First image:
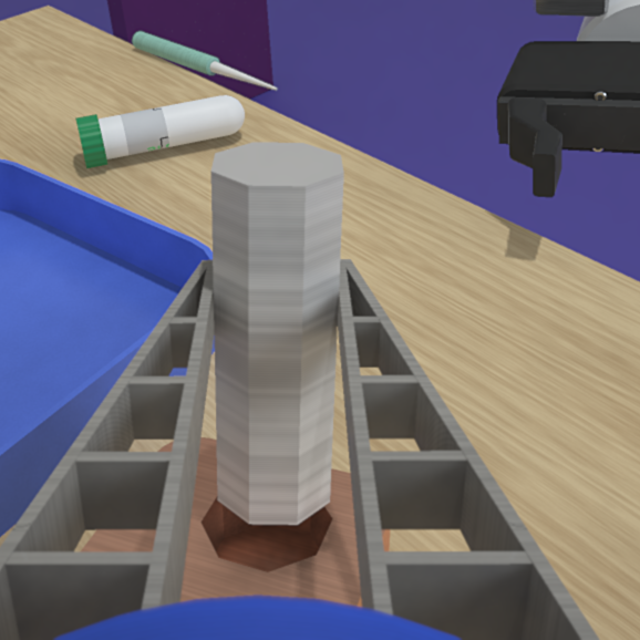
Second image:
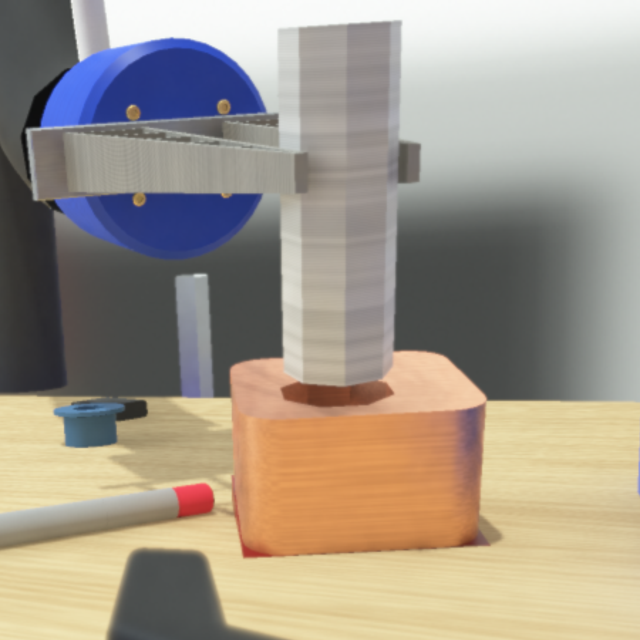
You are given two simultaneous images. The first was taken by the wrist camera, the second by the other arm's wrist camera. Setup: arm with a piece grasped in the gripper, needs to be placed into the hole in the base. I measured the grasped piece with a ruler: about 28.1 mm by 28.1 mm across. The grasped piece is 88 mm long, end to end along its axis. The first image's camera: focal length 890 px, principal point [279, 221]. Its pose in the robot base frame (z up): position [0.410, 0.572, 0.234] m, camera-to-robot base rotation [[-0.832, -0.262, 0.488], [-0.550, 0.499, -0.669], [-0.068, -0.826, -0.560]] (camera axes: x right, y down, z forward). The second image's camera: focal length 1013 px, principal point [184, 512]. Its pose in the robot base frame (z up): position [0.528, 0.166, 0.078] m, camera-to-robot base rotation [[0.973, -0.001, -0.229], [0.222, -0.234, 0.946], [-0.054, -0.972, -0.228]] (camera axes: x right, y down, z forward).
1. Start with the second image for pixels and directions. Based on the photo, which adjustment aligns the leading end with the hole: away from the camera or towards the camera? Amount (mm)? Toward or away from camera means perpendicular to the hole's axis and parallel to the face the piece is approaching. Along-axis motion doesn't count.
4.8 mm away
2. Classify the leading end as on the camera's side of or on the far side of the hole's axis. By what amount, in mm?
4.8 mm to the camera's side
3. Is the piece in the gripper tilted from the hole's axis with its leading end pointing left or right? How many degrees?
0°
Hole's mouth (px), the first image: [266, 520]
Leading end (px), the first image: [274, 485]
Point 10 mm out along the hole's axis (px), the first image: [266, 490]
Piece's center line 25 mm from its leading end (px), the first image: [275, 403]
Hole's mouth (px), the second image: [336, 390]
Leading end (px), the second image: [338, 369]
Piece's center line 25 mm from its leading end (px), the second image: [338, 280]
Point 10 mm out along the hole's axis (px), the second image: [336, 356]
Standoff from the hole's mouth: 7.6 mm
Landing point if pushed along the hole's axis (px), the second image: [338, 395]
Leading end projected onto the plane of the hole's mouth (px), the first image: [274, 508]
